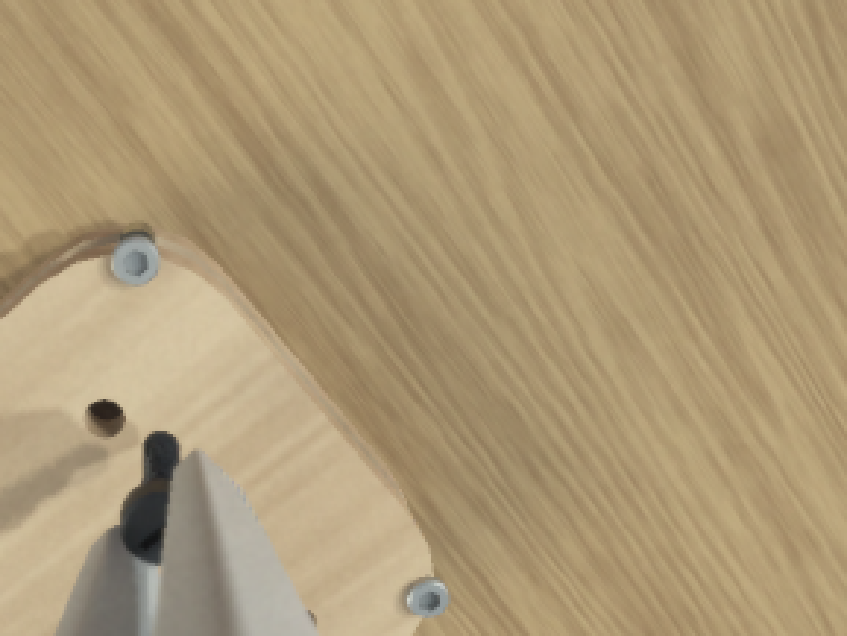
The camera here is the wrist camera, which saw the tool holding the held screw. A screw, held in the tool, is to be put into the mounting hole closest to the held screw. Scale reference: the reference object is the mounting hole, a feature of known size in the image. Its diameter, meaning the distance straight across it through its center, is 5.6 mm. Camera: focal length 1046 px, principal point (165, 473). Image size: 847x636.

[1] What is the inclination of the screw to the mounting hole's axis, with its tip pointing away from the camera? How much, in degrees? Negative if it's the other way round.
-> -3
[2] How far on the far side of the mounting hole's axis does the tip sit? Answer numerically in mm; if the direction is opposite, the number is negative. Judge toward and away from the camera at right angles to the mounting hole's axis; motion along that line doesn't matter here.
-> 0
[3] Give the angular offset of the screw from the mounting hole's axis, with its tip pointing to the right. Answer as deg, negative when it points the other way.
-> -1
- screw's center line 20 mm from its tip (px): (162, 526)
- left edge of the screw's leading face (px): (141, 445)
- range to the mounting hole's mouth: 14.1 cm
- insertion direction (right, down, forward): [0.00, -0.41, 0.91]
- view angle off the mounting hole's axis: 22°
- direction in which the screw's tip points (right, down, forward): [-0.02, -0.46, 0.89]
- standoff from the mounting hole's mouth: 8 mm
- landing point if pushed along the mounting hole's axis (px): (160, 424)
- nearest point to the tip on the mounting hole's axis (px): (101, 441)
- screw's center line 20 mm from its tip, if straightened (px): (160, 517)
